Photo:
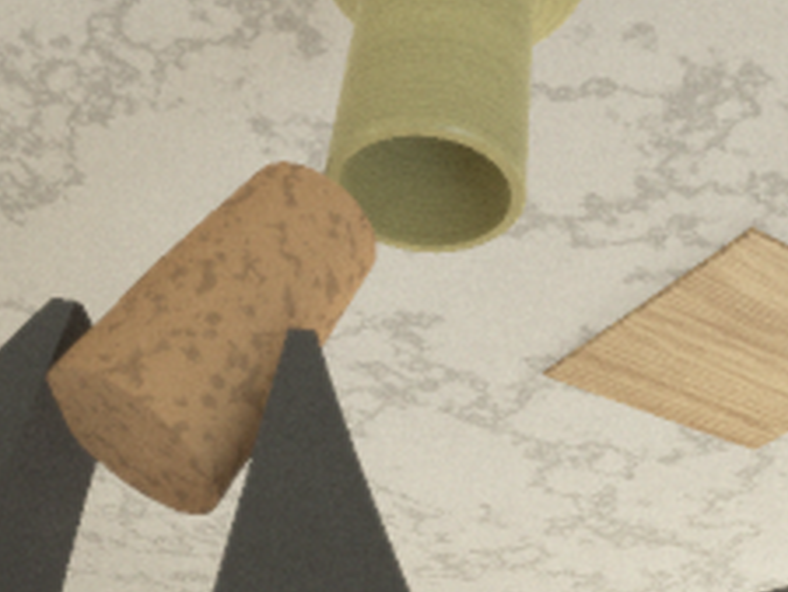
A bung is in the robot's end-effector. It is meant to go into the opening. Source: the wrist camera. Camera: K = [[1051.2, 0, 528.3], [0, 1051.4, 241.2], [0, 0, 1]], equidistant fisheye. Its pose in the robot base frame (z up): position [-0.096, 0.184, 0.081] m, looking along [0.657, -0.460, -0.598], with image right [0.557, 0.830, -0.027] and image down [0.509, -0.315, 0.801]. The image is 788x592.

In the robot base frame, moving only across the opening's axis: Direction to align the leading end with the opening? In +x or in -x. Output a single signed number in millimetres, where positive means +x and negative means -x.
+8.8
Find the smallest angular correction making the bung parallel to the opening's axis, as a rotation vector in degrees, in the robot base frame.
[-13, 20, 0]
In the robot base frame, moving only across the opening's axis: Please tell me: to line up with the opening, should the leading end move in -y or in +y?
+y
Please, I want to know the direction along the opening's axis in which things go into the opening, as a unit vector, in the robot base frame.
[0.00, 0.00, -1.00]
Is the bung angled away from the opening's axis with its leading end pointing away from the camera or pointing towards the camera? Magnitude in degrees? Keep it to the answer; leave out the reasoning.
5 degrees away
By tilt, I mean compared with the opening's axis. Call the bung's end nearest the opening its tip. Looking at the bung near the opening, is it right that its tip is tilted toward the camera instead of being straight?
No
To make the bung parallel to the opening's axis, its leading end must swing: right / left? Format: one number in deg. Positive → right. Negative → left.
-24
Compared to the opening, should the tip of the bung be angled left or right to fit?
Left.
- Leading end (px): (312, 223)
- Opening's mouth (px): (424, 194)
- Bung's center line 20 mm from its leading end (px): (212, 342)
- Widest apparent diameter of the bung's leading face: 149 px
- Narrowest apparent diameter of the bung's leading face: 88 px
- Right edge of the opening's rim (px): (509, 207)
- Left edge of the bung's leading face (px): (250, 191)
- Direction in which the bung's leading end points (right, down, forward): [0.40, -0.63, 0.67]
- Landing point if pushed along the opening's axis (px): (320, 179)
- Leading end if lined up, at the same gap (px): (419, 238)
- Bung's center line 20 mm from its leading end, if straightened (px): (284, 375)
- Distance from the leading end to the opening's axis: 12.4 mm
